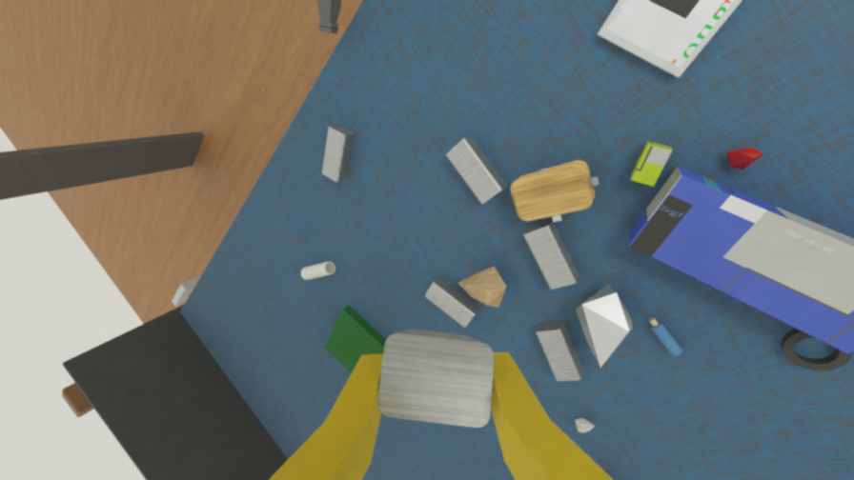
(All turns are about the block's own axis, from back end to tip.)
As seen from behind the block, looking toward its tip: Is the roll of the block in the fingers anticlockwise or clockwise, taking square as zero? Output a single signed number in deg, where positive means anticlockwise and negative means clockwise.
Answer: -7.2

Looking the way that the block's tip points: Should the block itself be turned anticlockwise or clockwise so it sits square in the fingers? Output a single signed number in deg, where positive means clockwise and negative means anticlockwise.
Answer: -7.2
